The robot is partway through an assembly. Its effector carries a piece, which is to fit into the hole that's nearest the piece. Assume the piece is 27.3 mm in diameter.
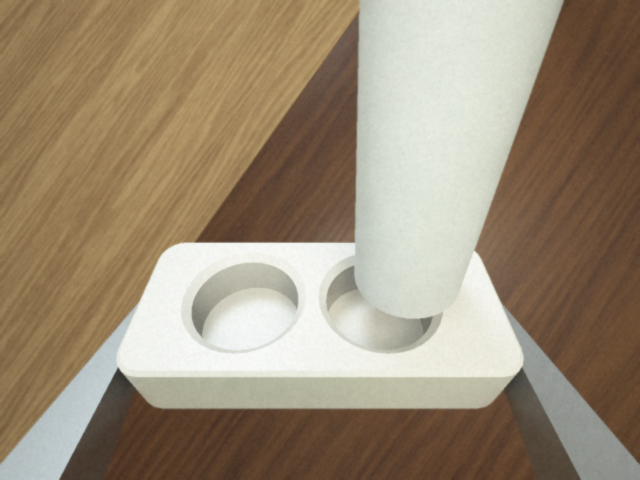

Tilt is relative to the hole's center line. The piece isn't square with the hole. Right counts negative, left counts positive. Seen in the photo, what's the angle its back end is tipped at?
3°
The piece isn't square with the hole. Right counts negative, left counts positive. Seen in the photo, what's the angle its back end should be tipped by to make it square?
-3°
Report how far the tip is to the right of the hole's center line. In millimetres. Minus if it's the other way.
5.2
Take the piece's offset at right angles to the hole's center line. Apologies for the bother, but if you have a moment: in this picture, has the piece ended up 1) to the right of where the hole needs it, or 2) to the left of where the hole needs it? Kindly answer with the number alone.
1
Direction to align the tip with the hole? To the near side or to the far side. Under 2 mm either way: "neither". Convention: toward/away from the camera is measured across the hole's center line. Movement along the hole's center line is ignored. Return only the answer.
Near side
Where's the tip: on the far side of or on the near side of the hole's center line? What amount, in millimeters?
Far side, 7.7 mm
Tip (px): (406, 274)
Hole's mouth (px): (379, 296)
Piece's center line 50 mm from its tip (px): (440, 77)
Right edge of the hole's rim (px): (434, 310)
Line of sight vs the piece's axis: 41 deg
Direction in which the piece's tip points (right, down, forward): [0.06, 0.72, 0.69]
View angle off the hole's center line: 38 deg
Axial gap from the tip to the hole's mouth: 2.1 mm
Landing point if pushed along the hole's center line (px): (404, 279)
